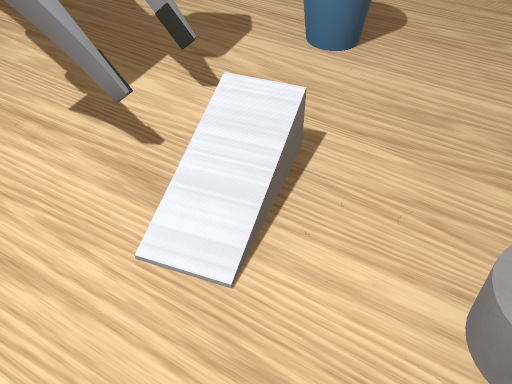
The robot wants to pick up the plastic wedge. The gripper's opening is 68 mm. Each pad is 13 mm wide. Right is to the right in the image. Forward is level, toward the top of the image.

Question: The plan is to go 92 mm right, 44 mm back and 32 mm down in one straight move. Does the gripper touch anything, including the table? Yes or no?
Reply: Yes
